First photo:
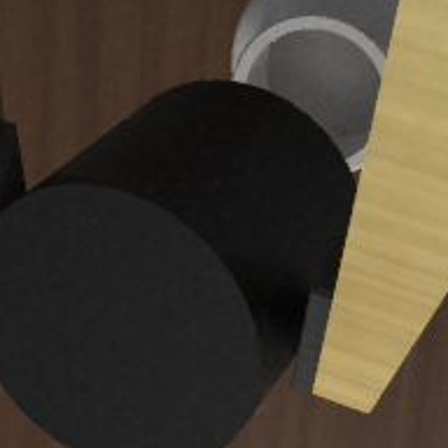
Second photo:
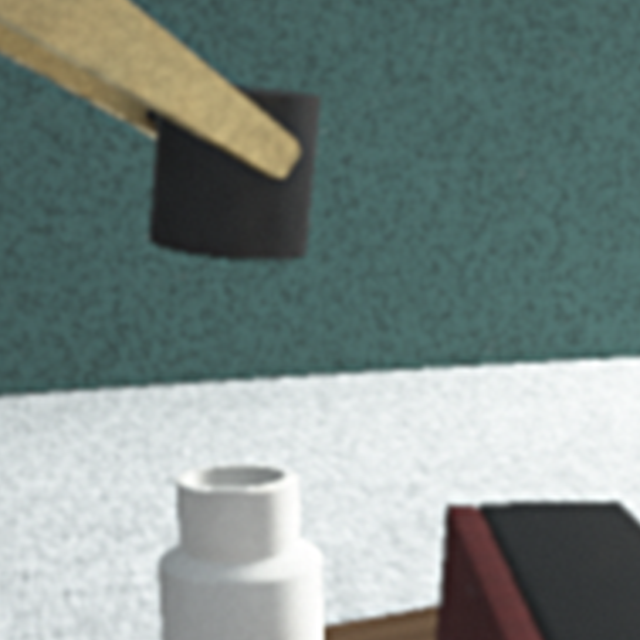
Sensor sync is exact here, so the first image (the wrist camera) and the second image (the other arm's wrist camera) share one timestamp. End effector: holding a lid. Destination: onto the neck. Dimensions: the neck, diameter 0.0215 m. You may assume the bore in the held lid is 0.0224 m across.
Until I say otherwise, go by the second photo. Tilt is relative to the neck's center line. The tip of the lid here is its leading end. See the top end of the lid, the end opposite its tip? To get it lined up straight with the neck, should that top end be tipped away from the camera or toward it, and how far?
Away from the camera, 5.5 degrees.
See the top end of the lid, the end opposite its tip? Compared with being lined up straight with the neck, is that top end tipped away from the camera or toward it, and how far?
Toward the camera, 5.5 degrees.
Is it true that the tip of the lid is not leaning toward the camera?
Yes
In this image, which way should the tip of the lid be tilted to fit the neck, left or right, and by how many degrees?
Right, 6.8 degrees
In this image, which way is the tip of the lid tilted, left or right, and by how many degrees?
Left, 6.8 degrees
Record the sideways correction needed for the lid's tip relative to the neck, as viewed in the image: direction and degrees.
Right, 6.8°
